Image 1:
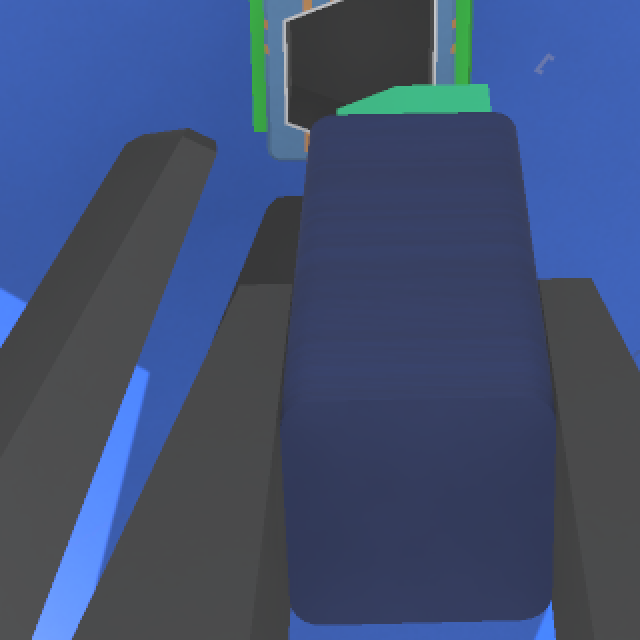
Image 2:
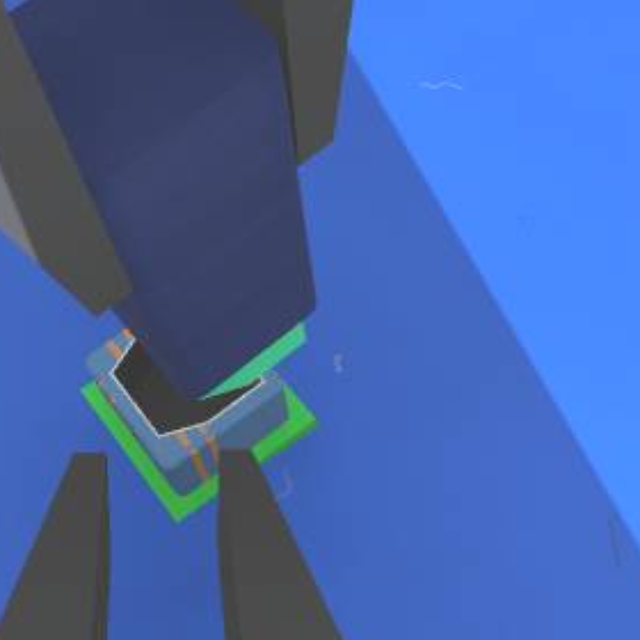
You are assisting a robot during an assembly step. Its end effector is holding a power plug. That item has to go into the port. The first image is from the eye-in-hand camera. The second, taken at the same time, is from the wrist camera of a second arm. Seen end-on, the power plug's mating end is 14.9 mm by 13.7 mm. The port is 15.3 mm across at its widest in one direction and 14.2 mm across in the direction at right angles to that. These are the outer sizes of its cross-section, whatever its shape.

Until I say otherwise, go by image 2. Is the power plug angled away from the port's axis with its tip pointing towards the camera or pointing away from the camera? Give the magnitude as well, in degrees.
1° away

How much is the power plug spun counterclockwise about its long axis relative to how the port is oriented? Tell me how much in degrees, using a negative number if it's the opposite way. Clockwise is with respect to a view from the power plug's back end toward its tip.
+1

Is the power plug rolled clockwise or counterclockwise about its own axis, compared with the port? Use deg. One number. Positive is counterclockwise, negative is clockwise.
+1

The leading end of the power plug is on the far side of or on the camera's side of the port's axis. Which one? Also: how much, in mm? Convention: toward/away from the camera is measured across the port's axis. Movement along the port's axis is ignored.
2 mm to the camera's side

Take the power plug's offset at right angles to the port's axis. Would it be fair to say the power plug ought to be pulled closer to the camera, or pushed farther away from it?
pushed

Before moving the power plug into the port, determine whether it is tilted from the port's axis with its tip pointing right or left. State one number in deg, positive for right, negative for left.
+1

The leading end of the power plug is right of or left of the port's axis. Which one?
right

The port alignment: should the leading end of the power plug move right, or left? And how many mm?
6 mm left
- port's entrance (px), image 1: (360, 72)
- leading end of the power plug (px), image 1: (413, 156)
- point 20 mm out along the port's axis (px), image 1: (360, 167)
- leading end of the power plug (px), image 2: (219, 333)
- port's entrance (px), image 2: (181, 370)
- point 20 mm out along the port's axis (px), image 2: (150, 296)
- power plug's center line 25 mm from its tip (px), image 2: (180, 223)
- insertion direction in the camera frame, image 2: [0.16, 0.46, 0.87]
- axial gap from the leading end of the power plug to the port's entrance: 10 mm
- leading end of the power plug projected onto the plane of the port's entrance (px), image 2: (230, 370)
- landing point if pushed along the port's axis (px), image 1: (410, 108)

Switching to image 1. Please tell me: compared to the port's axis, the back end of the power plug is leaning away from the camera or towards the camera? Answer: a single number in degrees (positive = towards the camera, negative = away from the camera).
0

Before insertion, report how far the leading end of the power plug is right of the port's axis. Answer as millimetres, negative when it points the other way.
+5

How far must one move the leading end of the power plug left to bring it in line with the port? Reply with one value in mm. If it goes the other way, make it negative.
+5
